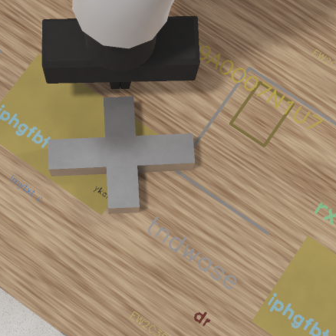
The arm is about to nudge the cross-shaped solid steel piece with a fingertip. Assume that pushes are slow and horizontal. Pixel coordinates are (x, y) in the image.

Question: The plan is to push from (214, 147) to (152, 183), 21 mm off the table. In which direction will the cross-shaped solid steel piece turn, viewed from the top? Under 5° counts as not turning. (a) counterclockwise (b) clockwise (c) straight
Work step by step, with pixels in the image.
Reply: In the image, it goes mostly left.
The center of mass is at (121, 155).
The push's line passes below the center of mass.
Pushing left, below the center of mass, turns it clockwise.
Answer: b
